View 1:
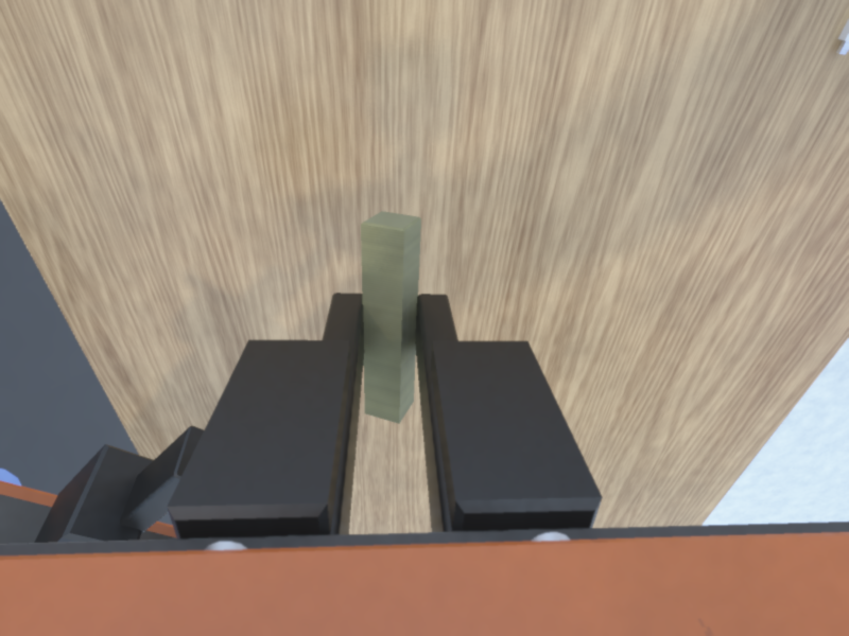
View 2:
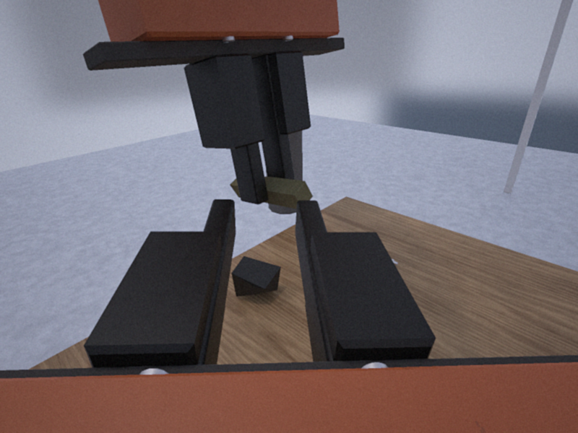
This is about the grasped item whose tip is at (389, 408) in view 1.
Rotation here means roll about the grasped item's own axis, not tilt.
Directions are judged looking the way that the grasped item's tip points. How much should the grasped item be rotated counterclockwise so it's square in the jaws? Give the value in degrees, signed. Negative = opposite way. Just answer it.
24
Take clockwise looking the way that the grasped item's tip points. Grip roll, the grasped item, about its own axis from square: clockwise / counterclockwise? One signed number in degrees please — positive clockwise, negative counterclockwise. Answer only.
24
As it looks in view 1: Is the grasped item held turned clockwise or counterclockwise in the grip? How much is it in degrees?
24° clockwise
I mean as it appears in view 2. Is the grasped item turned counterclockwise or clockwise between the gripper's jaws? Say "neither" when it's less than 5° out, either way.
Counterclockwise
